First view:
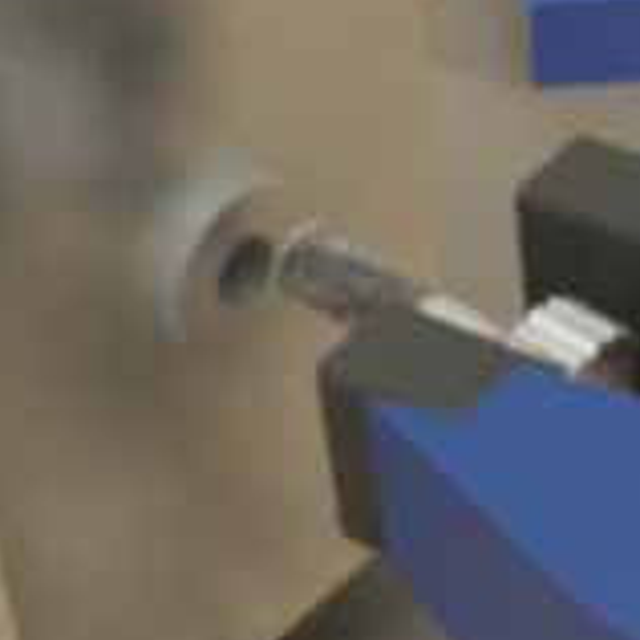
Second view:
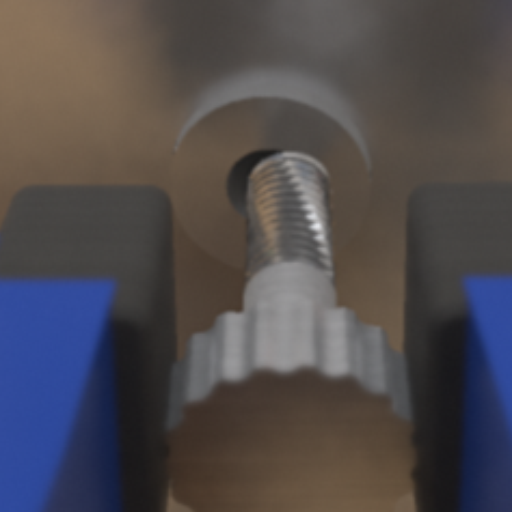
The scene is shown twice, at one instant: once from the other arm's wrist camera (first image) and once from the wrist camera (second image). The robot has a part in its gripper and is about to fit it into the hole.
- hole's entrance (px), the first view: (246, 272)
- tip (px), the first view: (296, 256)
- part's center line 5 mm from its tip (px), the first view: (347, 285)
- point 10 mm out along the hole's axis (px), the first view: (339, 322)
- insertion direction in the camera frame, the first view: [-0.74, -0.35, 0.58]
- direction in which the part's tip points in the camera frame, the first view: [-0.78, -0.41, 0.47]
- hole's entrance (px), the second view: (269, 187)
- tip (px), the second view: (289, 184)
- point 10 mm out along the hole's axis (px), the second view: (259, 257)
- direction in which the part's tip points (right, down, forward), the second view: [-0.02, -0.53, 0.85]
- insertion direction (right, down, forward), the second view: [0.04, -0.43, 0.90]
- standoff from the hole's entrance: 4.2 mm
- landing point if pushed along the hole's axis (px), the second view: (292, 158)
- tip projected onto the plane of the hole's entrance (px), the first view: (258, 236)

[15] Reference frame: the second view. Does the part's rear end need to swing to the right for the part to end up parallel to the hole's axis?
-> no

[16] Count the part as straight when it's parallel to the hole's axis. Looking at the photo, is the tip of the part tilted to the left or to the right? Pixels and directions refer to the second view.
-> To the left.

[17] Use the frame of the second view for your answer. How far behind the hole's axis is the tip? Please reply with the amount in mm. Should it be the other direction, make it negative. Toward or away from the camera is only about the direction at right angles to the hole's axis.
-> -2.7

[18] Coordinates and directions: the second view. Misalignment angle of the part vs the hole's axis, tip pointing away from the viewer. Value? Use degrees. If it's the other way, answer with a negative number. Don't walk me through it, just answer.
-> -6.2

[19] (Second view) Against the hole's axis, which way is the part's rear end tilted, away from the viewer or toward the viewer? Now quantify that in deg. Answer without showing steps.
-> away, 6.2°
